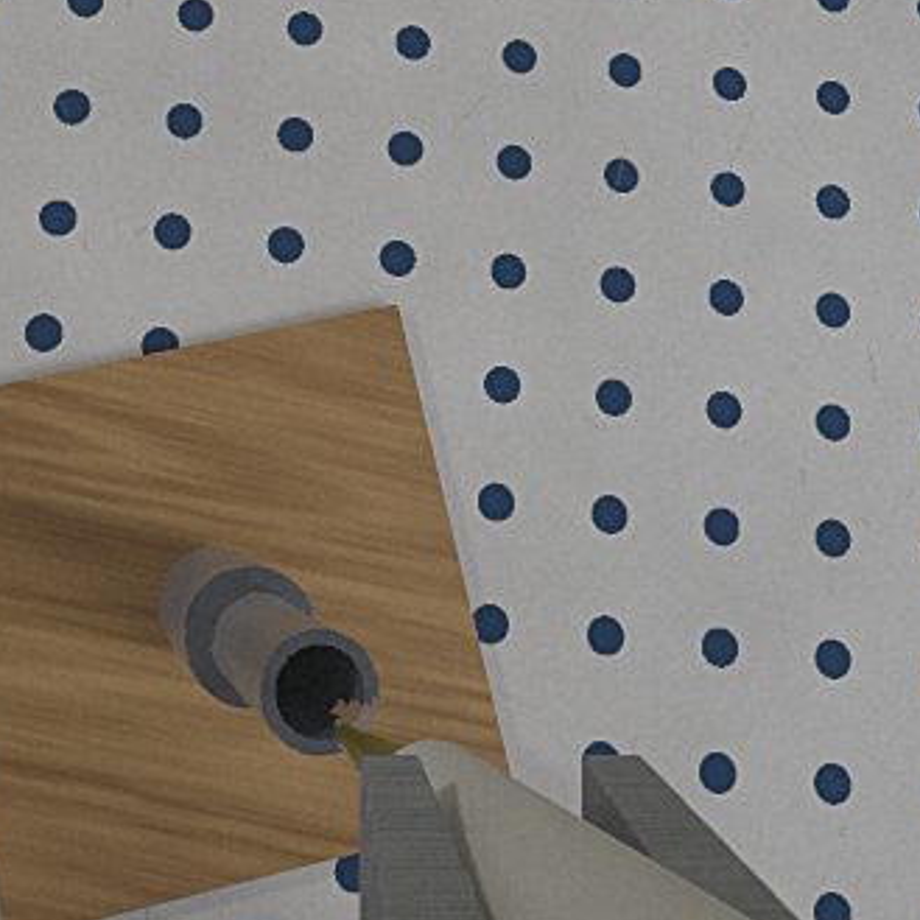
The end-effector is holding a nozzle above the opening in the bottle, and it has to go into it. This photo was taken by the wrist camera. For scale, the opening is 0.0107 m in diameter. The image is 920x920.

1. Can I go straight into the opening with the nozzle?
No. Tilt the nozzle's tail end 3° right and 3° down in the image, pivoting on its leading end. Move the nozzle 1.3 mm left and 3.3 mm up in the image. Then guide it straight in.
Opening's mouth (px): (319, 692)
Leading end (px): (343, 732)
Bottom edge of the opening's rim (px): (320, 740)
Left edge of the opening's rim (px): (274, 692)
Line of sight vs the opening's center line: 14°
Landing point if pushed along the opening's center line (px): (331, 721)
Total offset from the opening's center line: 3.5 mm
